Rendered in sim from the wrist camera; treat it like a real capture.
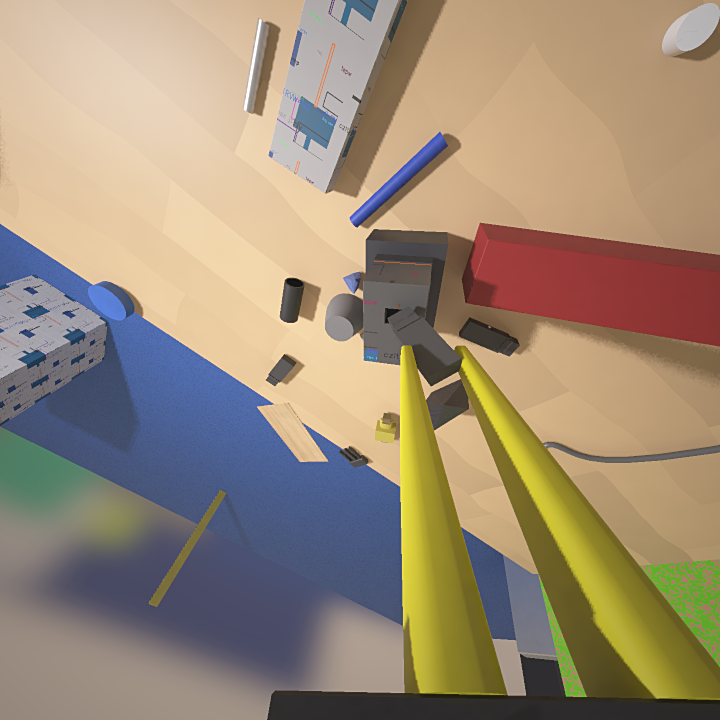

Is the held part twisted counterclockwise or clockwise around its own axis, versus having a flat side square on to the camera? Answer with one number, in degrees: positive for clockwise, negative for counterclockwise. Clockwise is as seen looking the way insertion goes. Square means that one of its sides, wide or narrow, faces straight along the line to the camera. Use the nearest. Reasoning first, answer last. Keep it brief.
Across its tip, its midline runs from [390, 323] to [410, 312]
Square to the camera, that would run from [391, 325] to [409, 310]
So it's rolled about 15° clockwise
So: 15

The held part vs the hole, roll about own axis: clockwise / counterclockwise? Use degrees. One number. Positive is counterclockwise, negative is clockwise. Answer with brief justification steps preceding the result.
Across its tip, its midline runs from [390, 323] to [410, 312]
Matched to the hole, that would run from [389, 320] to [410, 315]
So it's rolled about 22° counterclockwise
So: 22

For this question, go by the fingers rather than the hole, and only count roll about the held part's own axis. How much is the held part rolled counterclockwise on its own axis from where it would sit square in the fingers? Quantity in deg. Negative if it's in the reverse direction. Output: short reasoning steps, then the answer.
Across its tip, its midline runs from [390, 323] to [410, 312]
Square in the fingers, that would run from [389, 320] to [410, 315]
So it's rolled about 22° counterclockwise
So: 22

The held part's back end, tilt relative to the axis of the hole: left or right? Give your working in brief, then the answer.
Tip at [400, 318]
50 mm back along its center line: [443, 370]
If it were straight, that would be at [388, 367]
The difference has a component of 55.0 px right
At about 2.04 px/mm, that's 55.0 / 2.04 = 27.0 mm
Its back end leans asin(27.0 / 50) = 33° that way, so its tip points left
So: right

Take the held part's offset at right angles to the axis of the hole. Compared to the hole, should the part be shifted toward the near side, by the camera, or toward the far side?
Toward the far side, 3.2 mm.

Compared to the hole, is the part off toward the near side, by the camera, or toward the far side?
Toward the near side, 3.2 mm.
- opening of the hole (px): [396, 316]
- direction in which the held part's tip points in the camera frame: [-0.34, -0.63, 0.70]
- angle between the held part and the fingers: 21°
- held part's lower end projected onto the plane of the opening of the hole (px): [401, 313]
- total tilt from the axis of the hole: 33°
